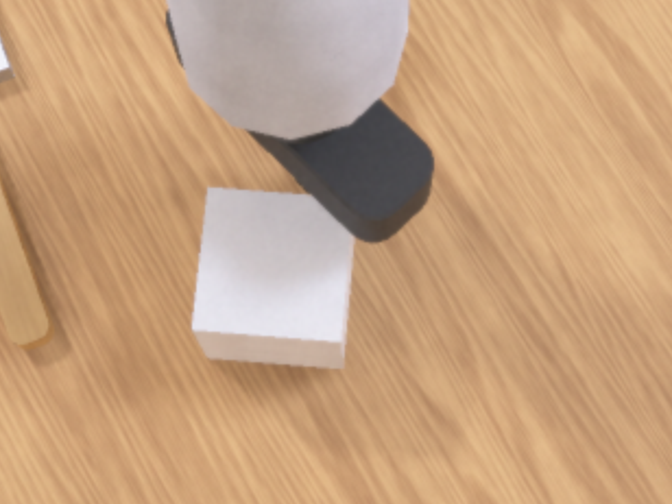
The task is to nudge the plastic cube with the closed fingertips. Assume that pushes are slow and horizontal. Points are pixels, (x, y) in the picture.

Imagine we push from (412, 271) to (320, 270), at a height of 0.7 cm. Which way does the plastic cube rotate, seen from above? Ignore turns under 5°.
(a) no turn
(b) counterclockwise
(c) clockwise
b
